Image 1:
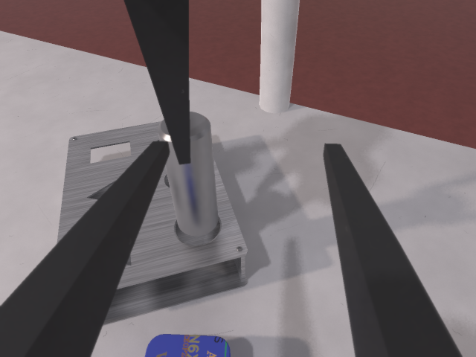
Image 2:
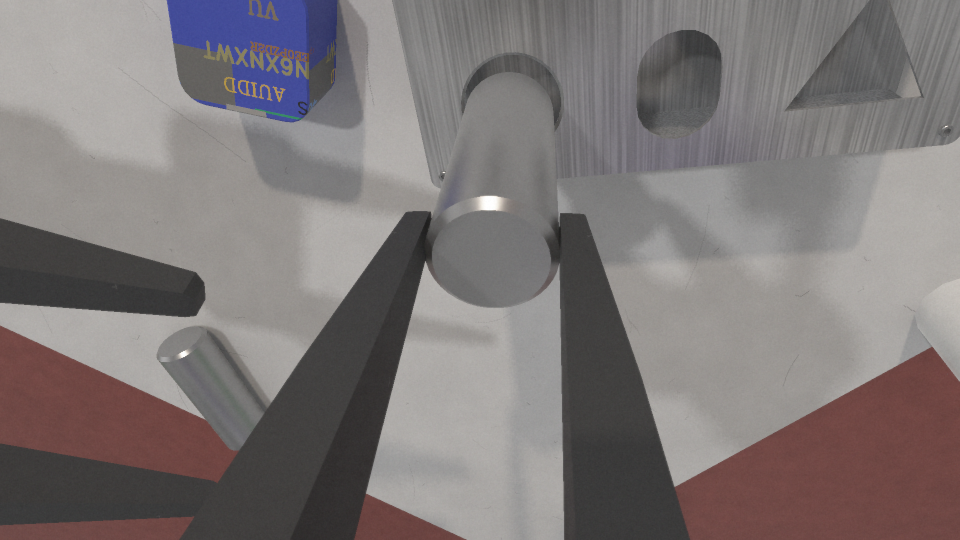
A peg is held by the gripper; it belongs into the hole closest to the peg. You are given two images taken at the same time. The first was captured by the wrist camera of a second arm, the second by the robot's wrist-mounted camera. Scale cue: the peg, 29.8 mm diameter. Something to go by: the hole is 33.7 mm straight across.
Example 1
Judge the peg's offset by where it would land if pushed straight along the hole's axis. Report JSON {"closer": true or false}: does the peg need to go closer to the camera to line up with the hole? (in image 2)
{"closer": true}

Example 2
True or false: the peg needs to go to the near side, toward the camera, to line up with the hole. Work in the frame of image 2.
True

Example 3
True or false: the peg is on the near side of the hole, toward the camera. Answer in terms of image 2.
False
